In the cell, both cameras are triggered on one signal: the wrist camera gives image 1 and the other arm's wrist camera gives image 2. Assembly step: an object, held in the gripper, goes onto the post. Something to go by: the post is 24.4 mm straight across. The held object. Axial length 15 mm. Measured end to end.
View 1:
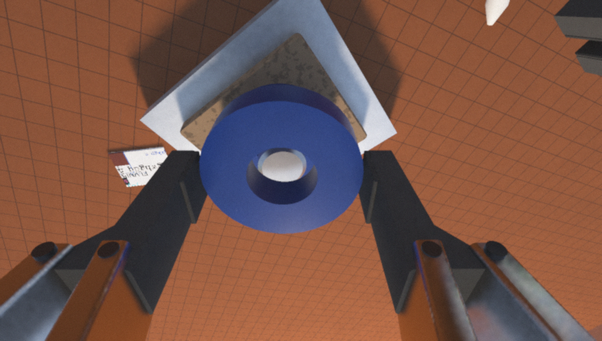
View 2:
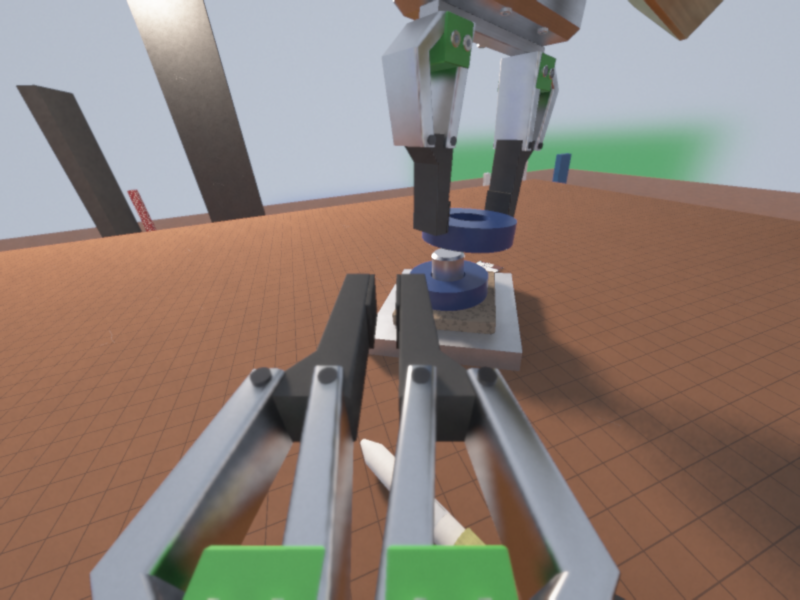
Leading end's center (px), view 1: (283, 156)
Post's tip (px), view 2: (447, 252)
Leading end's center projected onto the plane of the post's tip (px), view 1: (282, 138)
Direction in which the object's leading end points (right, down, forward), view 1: [0.00, -0.58, 0.81]
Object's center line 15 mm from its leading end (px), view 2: (469, 217)
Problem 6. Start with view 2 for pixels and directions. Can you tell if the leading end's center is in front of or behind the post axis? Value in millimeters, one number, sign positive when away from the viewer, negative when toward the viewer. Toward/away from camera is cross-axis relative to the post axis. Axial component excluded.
-11.6
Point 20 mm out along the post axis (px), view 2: (447, 226)
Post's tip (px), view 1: (282, 168)
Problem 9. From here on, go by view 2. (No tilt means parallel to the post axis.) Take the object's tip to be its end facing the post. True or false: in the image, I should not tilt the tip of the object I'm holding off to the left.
True
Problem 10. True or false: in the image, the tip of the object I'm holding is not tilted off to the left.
False
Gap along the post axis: 14.0 mm
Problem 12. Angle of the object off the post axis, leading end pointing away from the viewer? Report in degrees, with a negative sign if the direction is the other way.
-3
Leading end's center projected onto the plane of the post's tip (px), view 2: (465, 258)
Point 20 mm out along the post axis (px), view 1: (284, 196)
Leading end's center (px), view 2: (466, 239)
